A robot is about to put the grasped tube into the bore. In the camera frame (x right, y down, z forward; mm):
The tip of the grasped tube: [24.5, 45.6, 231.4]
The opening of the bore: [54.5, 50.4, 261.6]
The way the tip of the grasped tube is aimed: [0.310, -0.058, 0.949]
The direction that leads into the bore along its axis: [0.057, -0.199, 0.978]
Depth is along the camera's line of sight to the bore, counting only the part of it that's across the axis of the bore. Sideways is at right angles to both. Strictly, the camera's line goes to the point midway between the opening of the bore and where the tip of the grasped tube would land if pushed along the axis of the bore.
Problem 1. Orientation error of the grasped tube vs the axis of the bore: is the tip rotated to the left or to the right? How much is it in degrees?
right, 12°
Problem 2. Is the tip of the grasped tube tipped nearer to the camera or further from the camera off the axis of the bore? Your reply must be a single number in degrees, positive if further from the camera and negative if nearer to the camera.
12
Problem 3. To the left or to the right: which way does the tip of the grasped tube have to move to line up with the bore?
right
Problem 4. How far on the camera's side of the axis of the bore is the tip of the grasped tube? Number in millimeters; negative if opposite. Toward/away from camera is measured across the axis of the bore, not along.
18
